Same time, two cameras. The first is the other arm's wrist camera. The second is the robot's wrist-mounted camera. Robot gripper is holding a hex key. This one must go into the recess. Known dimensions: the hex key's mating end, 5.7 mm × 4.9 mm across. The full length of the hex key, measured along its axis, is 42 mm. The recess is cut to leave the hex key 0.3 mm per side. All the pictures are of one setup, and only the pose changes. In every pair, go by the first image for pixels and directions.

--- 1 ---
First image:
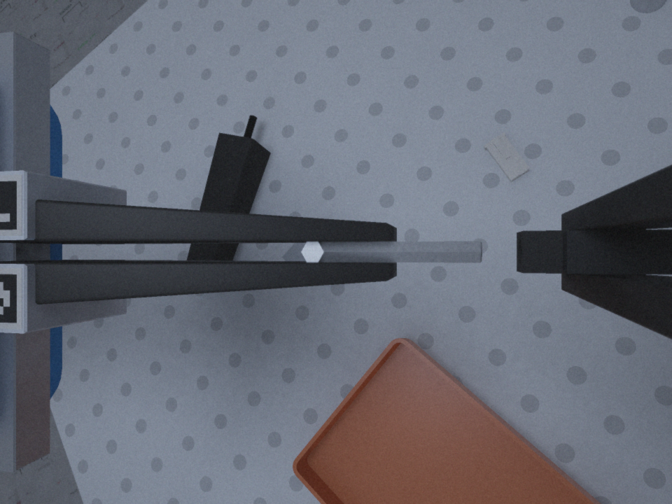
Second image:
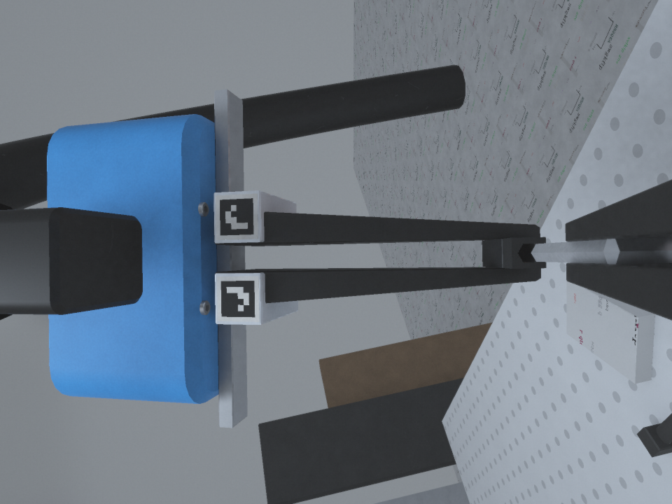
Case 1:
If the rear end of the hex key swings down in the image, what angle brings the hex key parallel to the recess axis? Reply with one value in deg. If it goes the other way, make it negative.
0.0
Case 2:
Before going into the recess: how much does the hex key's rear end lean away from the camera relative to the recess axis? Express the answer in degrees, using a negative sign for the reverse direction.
0.0
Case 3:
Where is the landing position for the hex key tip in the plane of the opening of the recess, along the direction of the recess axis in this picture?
(519, 252)

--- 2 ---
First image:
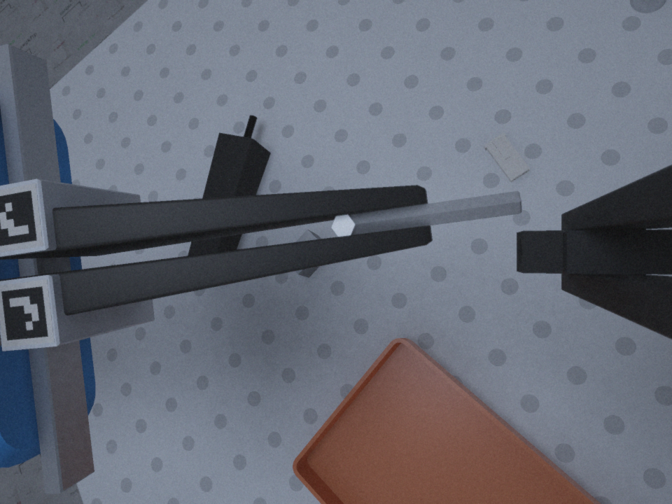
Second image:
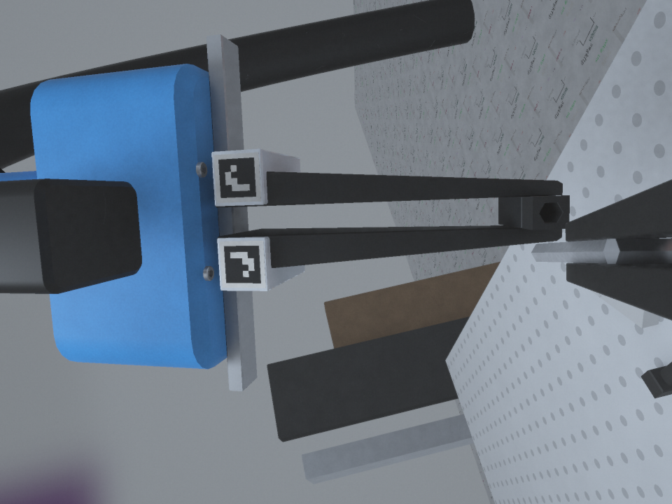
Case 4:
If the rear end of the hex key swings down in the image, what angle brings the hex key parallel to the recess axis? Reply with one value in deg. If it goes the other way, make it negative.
-6.9
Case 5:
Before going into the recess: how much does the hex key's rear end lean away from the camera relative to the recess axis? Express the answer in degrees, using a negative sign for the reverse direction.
0.2
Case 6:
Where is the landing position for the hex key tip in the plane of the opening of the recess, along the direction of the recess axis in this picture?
(521, 202)

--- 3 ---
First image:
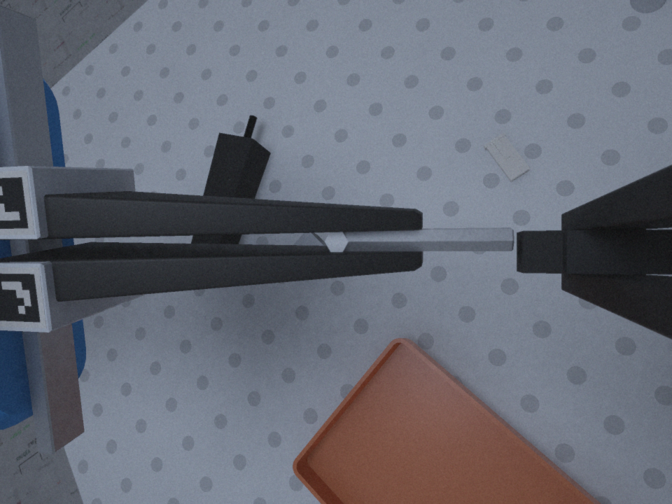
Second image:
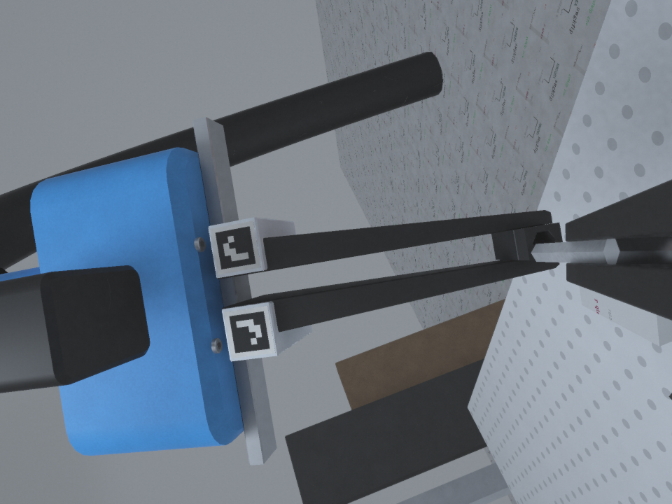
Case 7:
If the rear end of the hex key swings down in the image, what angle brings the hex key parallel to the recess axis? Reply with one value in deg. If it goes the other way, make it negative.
0.0
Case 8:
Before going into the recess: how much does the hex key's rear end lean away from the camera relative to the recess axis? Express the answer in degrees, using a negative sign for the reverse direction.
0.0
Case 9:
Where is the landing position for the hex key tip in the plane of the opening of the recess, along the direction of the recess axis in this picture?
(521, 239)

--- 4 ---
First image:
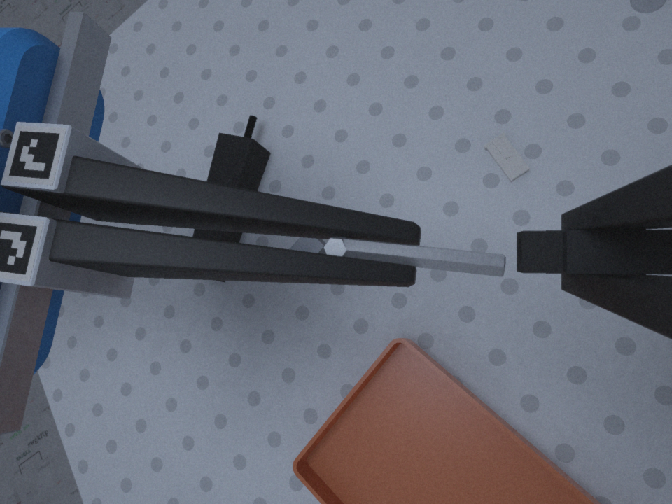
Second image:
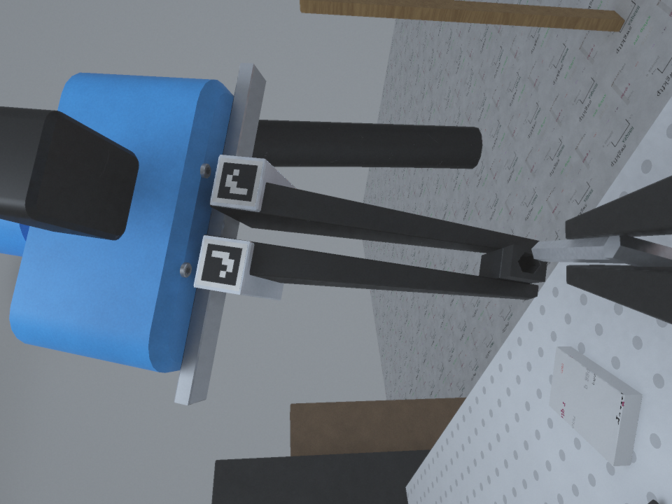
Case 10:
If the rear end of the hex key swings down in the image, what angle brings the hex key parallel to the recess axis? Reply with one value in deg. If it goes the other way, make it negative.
6.1
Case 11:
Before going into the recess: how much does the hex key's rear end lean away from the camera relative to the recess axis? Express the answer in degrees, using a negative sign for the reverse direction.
-0.2
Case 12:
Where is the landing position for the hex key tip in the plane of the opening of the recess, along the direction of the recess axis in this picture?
(518, 265)

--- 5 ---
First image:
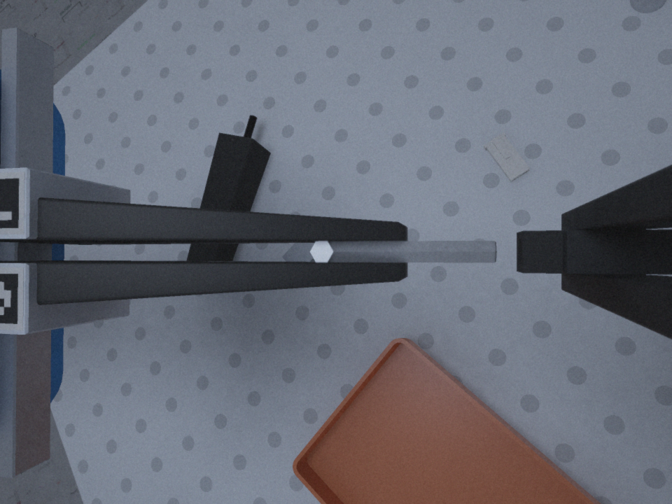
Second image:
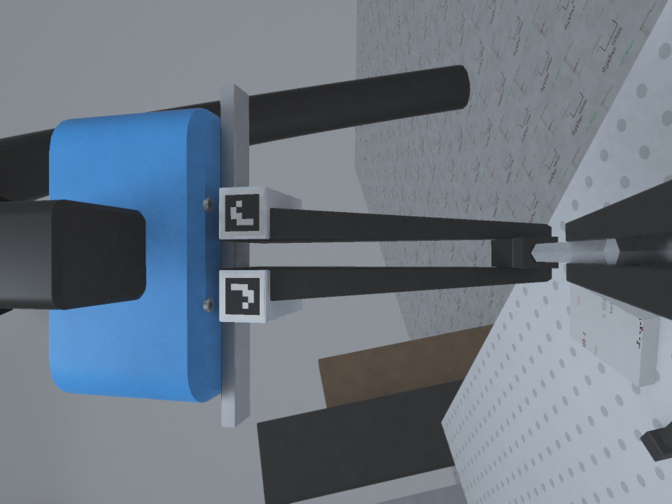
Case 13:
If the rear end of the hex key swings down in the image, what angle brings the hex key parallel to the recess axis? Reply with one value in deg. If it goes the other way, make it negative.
0.0
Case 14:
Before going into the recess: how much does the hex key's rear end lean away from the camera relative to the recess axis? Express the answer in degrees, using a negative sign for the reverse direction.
0.0
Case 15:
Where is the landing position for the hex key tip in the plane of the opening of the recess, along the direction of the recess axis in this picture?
(521, 251)

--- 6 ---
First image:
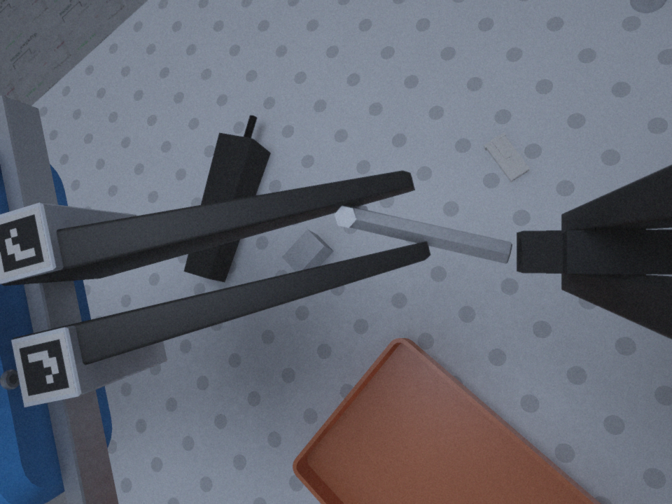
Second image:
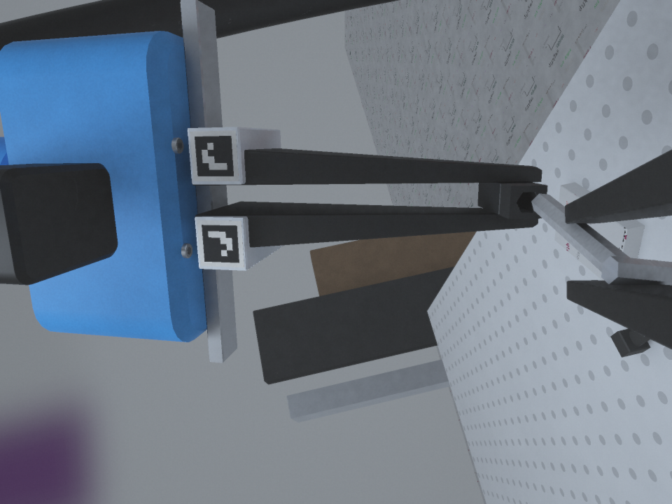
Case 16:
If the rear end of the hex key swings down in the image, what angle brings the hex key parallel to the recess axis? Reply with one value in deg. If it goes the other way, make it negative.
13.5
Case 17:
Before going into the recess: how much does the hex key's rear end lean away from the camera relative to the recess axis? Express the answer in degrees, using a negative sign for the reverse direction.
0.9
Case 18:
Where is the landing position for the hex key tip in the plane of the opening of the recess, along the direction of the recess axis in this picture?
(518, 253)
